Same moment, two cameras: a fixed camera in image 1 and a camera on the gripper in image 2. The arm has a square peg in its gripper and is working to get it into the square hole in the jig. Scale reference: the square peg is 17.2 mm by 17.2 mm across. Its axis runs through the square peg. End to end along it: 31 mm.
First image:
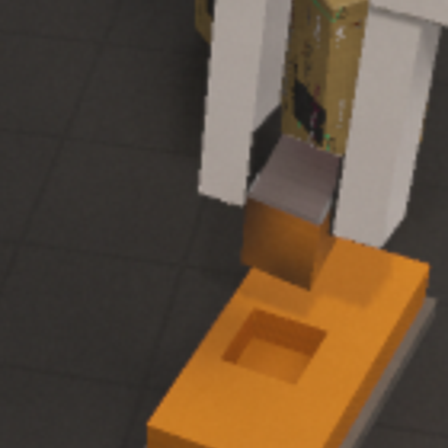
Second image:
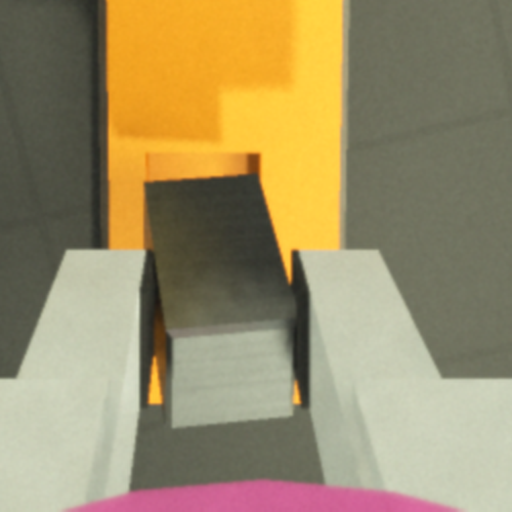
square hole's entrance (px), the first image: [274, 345]
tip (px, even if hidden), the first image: [291, 248]
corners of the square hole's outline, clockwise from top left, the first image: [254, 307], [328, 331], [295, 385], [219, 359]
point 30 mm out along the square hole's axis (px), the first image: [281, 250]
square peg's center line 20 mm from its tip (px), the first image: [296, 203]
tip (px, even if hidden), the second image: [199, 219]
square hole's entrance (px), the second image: [203, 207]
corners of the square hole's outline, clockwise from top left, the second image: [145, 152], [261, 152], [260, 262], [146, 262]
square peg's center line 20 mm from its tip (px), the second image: [219, 316]
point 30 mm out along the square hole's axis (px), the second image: [203, 286]
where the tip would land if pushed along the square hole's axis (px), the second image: [199, 163]
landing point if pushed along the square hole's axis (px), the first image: [285, 323]

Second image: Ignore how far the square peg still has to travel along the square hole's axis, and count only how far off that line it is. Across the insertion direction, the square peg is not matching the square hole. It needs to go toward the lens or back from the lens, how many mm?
Back from the lens, 7.8 mm.

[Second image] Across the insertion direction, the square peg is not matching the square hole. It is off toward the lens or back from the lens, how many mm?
Toward the lens, 7.8 mm.

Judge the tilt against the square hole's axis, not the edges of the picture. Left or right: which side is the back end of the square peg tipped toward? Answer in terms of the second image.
Right

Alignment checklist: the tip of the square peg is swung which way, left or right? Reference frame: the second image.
left

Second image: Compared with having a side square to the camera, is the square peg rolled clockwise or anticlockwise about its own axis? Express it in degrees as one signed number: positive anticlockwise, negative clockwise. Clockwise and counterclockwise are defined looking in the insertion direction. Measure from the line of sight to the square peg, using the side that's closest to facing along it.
-10

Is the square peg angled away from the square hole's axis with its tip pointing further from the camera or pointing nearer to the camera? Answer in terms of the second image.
nearer

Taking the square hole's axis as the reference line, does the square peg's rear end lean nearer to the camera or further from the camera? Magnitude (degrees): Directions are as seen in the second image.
18 deg further
